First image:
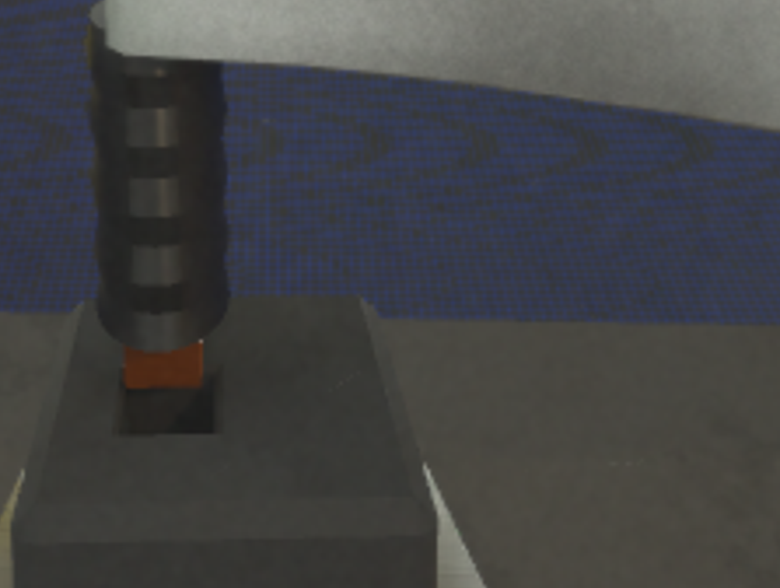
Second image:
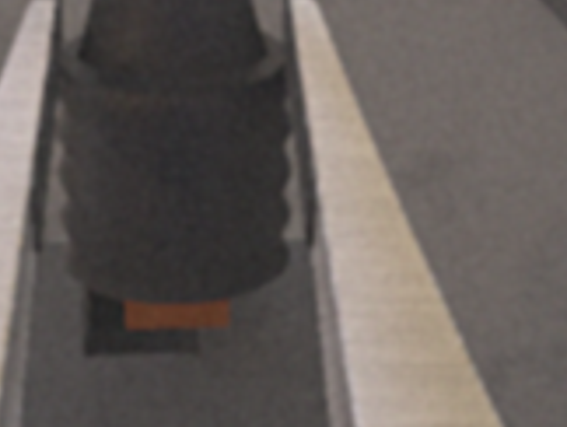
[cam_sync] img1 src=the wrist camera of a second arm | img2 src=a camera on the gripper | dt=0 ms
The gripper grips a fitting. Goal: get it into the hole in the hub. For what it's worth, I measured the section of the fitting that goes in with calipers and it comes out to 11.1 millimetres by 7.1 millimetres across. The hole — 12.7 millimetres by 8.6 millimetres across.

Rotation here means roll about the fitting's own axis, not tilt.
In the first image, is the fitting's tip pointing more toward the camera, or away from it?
away
